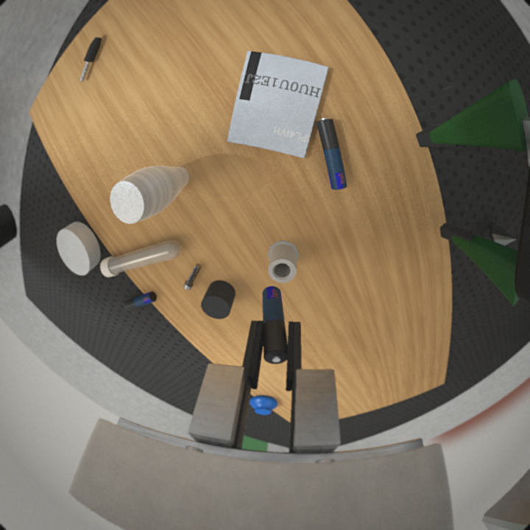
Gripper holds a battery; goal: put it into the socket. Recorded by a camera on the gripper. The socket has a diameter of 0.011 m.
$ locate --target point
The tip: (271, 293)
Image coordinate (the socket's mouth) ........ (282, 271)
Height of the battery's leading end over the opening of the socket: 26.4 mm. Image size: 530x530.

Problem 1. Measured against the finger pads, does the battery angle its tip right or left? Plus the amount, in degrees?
7 deg left

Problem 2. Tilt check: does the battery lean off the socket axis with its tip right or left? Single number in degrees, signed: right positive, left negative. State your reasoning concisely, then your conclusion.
Tip at (271, 293)
30 mm back along its center line: (274, 333)
If it were straight, that would be at (266, 333)
The difference has a component of 7.9 px right
At about 2.2 px/mm, that's 7.9 / 2.2 = 3.6 mm
Its back end leans asin(3.6 / 30) = 7° that way, so its tip points left
Answer: -7

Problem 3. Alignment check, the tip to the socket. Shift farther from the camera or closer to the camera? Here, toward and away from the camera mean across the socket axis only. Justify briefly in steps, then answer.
Tip at (271, 293), socket at (282, 271)
Gap along the axis ≈ 26.4 mm
Pushed straight in, it lands at (274, 268)
Its miss has a component of 2.6 px closer to the camera
Scale that way ≈ 1.29 px/mm
Offset = 2.6 / 1.29 = 2.0 mm
Answer: Farther

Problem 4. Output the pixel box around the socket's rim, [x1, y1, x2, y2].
[273, 264, 290, 278]

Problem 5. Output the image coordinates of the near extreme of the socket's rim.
(283, 264)

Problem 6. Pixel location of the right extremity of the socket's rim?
(290, 272)

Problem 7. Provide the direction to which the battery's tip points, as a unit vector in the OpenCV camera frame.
[-0.02, -0.51, 0.86]
